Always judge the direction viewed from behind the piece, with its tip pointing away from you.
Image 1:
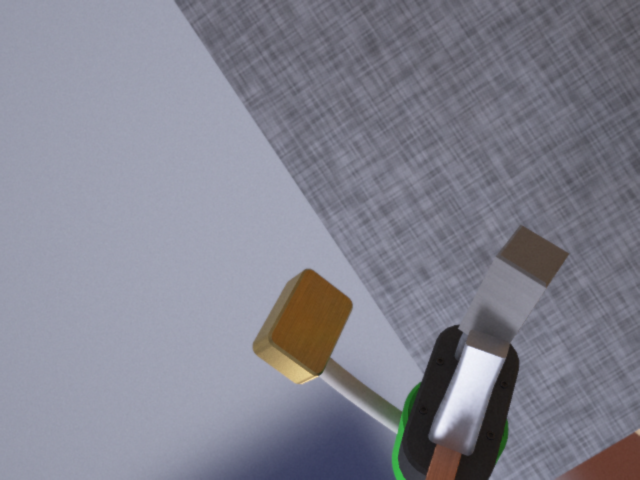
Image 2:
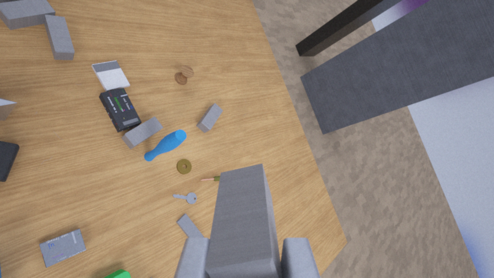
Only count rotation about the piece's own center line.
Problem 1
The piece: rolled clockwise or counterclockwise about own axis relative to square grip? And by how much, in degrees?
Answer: Counterclockwise, 15°
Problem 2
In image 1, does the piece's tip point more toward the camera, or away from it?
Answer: Toward
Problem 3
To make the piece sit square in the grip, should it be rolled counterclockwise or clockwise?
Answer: Clockwise
